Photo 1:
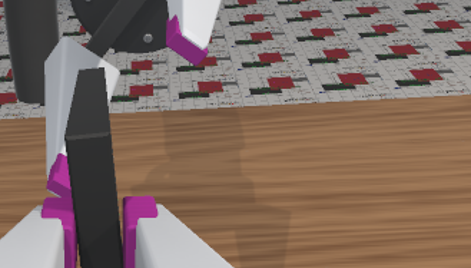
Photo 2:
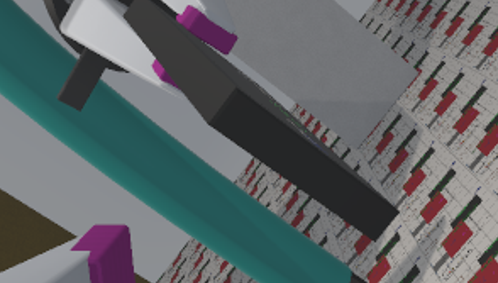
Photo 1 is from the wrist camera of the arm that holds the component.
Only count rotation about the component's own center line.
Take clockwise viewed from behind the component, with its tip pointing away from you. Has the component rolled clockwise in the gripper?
No

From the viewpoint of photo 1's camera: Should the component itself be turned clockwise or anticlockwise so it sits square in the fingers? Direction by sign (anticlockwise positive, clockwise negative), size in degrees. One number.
-5

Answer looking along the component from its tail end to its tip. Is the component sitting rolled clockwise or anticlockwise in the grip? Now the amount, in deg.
5° anticlockwise
